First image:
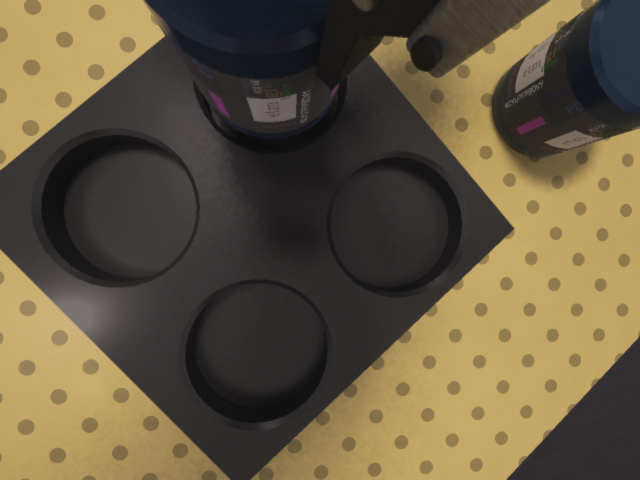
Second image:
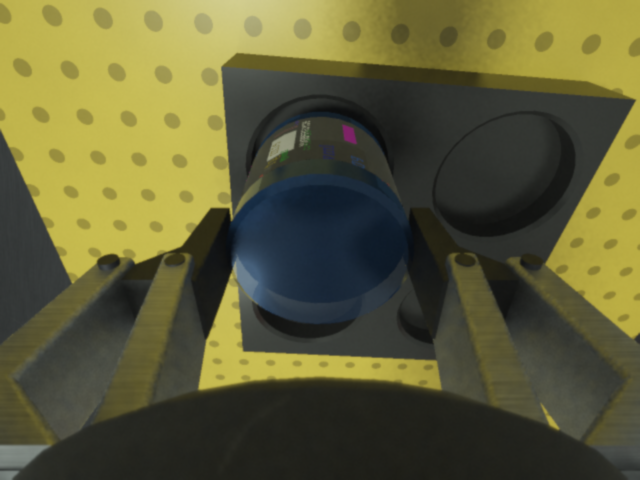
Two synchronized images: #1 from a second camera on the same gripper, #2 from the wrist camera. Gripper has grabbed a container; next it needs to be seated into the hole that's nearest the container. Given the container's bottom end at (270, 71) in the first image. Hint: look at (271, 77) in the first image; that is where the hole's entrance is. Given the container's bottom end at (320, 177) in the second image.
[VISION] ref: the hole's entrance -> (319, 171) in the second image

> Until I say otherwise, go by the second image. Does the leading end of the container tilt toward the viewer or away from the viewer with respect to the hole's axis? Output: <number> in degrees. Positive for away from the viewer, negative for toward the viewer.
0
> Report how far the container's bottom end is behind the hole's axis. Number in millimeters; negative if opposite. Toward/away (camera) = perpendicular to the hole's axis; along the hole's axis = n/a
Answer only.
0
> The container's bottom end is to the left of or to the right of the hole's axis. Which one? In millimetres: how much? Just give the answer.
0 mm
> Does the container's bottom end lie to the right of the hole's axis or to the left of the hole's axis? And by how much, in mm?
0 mm
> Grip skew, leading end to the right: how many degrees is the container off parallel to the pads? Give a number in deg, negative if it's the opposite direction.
0
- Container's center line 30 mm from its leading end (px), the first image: (262, 14)
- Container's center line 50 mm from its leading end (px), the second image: (319, 248)
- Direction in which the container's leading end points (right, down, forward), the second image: [0.00, -0.58, 0.82]
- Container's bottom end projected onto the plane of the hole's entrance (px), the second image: (320, 172)
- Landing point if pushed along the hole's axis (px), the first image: (271, 77)
